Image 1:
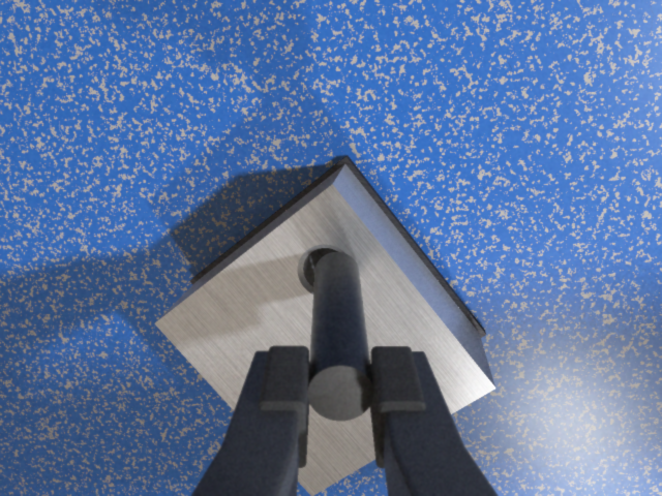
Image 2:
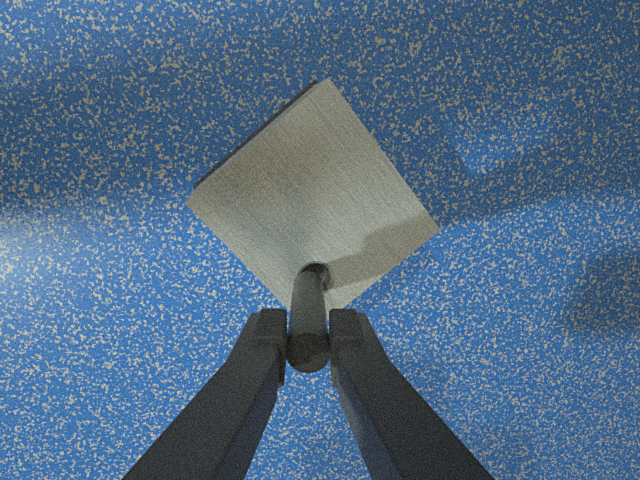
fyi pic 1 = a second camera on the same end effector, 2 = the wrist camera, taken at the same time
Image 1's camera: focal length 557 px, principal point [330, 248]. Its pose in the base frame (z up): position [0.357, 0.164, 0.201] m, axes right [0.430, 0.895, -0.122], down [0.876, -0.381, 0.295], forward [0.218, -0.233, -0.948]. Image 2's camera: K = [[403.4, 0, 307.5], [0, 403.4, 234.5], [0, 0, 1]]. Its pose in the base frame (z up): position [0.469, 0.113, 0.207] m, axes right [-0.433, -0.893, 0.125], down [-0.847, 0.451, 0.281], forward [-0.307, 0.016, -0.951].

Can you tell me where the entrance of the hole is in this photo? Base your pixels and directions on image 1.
[325, 271]
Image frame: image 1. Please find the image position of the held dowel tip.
[336, 272]
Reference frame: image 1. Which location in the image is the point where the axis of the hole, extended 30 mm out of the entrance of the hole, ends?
[309, 312]
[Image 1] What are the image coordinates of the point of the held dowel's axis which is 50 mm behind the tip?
[340, 372]
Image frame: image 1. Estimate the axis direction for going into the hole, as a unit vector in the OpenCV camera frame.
[0.12, -0.30, 0.95]
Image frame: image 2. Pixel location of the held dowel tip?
[308, 285]
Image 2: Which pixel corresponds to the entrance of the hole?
[315, 279]
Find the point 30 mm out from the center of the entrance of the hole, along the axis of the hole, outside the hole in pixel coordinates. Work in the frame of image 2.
[327, 311]
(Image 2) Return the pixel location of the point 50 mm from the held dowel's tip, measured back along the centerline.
[308, 341]
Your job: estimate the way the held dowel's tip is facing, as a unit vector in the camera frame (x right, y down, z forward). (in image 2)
[0.00, -0.21, 0.98]
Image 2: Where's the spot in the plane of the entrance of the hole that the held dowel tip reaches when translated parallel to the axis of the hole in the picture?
[306, 282]
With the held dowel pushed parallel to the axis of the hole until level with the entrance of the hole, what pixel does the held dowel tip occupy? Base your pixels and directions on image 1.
[338, 268]
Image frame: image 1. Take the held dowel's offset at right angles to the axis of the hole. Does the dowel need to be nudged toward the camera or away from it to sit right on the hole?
Away from it
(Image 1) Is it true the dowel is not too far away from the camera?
Yes
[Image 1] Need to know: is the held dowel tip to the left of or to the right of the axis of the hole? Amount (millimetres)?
right, 3.2 mm
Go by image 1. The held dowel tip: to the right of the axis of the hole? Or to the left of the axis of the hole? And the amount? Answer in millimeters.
right, 3.2 mm
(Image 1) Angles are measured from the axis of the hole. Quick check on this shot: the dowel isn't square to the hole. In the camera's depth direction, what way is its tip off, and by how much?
Toward the camera, 1.8°
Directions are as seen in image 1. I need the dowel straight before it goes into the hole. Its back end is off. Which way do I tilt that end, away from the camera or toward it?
Toward the camera.
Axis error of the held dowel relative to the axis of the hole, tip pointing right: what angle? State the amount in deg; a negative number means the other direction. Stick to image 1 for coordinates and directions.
-8.1
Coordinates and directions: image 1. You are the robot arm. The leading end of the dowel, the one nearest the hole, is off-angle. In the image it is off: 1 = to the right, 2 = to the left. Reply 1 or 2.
2
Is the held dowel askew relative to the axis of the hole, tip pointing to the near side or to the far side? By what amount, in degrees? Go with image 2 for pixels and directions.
far side, 6.2 degrees
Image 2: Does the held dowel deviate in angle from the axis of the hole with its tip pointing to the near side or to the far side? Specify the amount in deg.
far side, 6.2 degrees
